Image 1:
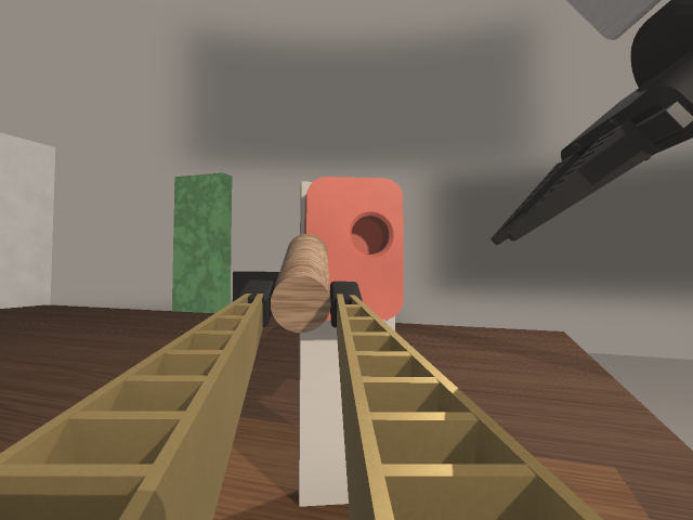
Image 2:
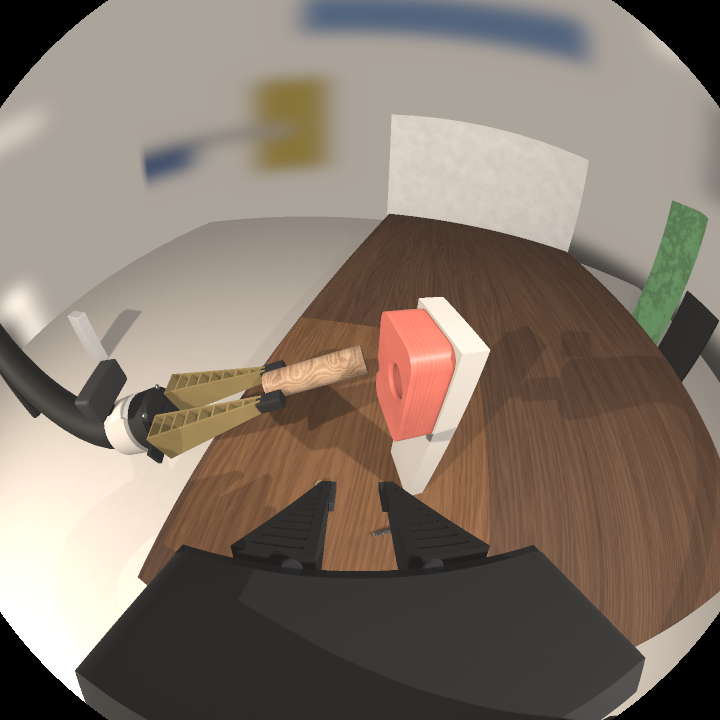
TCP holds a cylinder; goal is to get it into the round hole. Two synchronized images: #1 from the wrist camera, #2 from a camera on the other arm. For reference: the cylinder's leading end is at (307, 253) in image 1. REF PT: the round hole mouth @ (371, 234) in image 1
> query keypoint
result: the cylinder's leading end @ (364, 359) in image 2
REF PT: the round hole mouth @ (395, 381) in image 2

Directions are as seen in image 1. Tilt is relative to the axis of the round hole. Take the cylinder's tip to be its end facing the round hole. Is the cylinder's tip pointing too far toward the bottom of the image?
No

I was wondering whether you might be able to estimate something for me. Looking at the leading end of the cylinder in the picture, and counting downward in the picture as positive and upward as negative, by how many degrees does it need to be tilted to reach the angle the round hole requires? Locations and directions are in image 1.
+15°

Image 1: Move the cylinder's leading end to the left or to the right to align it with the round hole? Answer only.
right

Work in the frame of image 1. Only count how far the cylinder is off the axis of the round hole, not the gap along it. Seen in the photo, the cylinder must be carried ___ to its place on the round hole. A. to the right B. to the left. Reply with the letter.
A

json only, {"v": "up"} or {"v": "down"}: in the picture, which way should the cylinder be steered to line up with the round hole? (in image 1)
{"v": "up"}

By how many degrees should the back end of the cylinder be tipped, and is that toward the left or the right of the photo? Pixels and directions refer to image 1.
5°, toward the right.

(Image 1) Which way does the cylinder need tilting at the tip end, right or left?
Left
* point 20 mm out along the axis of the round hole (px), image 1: (378, 232)
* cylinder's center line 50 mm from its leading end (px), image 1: (303, 282)
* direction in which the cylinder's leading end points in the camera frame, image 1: [-0.02, -0.22, 0.98]
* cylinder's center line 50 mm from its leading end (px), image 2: (298, 377)
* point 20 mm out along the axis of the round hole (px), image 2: (362, 386)
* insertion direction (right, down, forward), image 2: [0.98, -0.13, 0.18]
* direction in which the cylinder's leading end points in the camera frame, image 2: [0.96, -0.27, -0.06]
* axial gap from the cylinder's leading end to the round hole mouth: 10.2 mm
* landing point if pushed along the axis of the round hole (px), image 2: (377, 357)
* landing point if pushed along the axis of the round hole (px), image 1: (306, 254)
